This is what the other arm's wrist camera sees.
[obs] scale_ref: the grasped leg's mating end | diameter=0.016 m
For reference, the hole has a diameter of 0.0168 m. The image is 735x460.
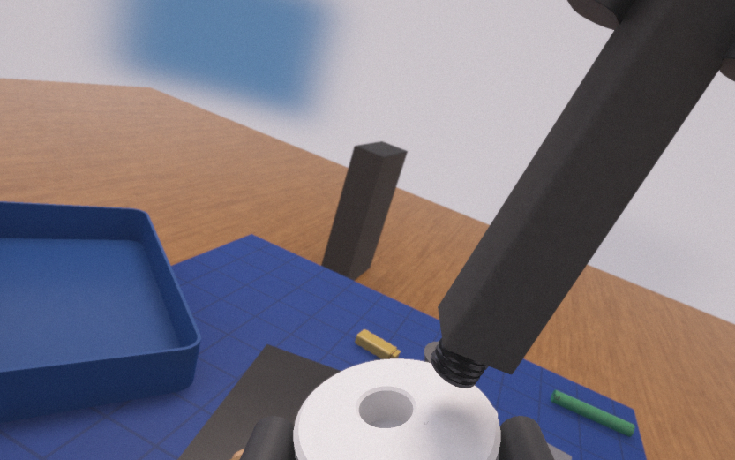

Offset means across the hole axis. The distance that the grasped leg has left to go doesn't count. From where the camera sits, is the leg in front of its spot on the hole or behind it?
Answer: behind
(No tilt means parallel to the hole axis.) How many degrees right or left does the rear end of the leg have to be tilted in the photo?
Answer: 25° left.
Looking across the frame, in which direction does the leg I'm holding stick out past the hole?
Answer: To the right.
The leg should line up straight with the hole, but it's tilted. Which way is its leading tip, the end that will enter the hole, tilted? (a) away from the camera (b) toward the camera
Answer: a
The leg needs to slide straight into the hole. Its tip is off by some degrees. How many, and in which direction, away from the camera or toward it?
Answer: 2 degrees, away from the camera.
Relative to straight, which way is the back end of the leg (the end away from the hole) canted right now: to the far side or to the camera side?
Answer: Camera side
